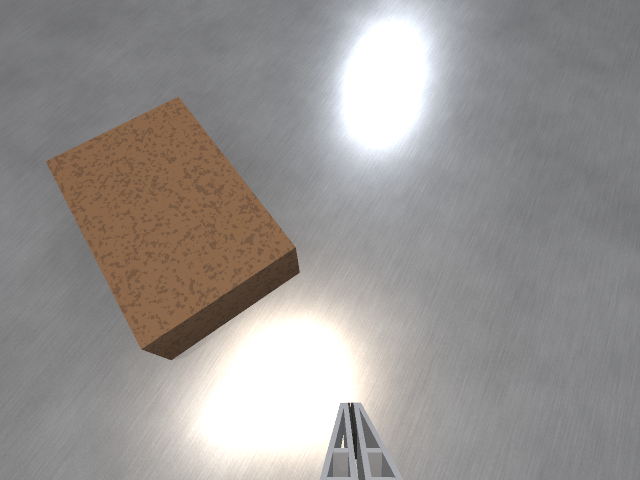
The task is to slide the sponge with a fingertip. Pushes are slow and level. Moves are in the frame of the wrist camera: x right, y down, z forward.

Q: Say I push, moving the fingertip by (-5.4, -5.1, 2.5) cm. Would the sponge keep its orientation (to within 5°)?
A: Yes

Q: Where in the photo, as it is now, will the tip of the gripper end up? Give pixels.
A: (223, 271)

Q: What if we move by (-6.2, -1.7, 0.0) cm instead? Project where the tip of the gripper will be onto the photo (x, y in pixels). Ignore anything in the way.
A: (183, 368)

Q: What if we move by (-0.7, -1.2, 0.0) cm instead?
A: (330, 381)

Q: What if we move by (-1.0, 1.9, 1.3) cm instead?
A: (324, 445)
